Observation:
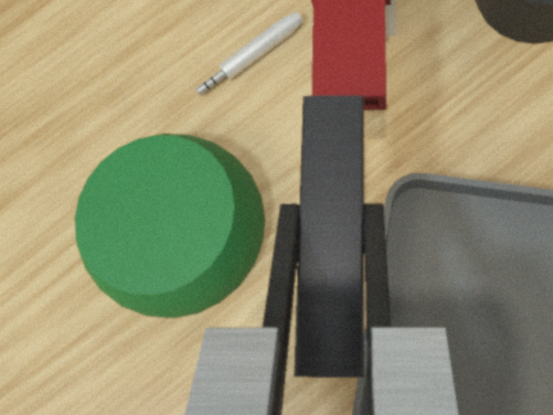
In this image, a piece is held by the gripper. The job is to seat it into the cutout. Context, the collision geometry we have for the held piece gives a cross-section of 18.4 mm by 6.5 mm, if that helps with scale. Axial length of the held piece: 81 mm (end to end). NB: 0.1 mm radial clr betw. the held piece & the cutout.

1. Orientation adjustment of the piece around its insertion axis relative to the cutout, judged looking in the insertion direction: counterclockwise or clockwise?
counterclockwise
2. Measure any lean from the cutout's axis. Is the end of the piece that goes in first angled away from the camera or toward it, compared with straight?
away
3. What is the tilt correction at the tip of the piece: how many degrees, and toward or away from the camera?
2.5° toward the camera
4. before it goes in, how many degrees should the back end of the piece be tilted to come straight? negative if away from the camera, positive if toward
-2.5°
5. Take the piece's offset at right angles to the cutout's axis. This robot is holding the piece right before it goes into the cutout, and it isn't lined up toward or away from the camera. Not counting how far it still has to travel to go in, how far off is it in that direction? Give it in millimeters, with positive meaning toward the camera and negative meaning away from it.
+14 mm
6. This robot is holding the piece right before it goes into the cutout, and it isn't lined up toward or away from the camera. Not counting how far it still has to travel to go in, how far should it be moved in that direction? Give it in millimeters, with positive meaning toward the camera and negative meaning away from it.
-14 mm
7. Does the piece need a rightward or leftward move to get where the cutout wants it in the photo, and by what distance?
Rightward, 5 mm
